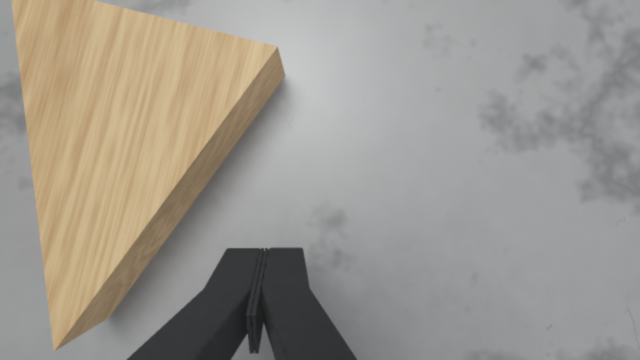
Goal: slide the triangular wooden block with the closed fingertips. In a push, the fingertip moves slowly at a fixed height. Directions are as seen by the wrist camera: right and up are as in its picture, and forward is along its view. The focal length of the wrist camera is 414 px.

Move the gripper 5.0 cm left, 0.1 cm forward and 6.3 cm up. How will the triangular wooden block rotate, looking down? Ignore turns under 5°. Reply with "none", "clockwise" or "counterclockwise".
counterclockwise
